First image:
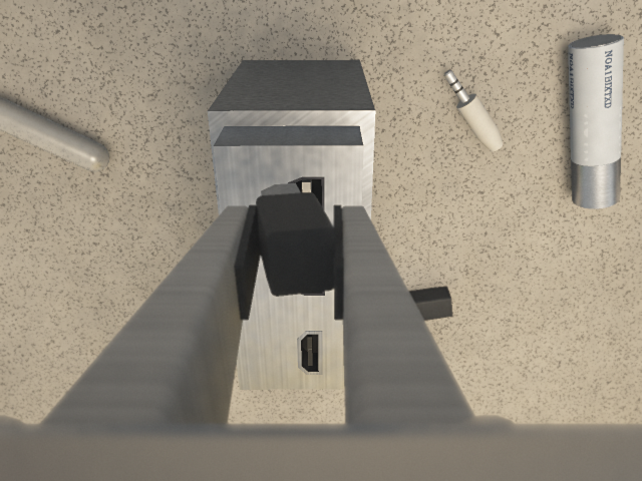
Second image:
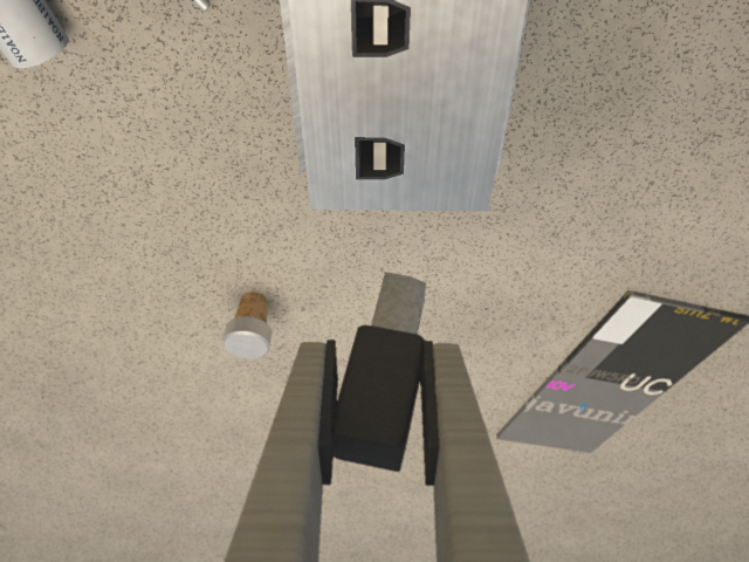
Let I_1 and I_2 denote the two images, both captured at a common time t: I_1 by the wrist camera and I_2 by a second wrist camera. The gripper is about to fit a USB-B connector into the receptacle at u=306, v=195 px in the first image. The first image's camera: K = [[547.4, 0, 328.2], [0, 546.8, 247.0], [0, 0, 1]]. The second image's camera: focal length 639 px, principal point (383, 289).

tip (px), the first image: (278, 202)
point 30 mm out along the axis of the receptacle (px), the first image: (302, 252)
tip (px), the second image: (405, 287)
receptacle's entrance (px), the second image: (379, 159)
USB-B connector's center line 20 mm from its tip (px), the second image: (381, 388)
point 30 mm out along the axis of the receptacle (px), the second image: (377, 278)
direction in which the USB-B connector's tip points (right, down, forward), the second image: [0.21, -0.81, 0.55]
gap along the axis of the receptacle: 24 mm
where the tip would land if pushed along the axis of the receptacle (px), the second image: (404, 195)
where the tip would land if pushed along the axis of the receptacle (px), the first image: (285, 161)

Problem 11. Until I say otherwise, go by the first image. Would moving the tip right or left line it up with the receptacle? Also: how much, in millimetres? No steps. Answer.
6 mm right

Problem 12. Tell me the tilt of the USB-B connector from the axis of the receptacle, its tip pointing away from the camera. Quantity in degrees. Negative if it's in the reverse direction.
7

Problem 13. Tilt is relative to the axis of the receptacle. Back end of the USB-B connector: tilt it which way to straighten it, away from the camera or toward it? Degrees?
Away from the camera, 7°

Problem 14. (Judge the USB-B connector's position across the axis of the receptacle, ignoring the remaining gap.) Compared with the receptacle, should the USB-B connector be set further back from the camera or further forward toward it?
Further back

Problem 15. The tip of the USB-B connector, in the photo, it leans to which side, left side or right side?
left

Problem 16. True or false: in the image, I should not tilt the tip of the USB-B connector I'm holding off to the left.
True

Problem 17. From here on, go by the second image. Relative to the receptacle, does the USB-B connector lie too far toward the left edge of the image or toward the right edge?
It lies too far toward the right edge.

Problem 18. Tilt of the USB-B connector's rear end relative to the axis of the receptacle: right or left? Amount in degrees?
12° left

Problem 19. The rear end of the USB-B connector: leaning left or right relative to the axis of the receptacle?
left
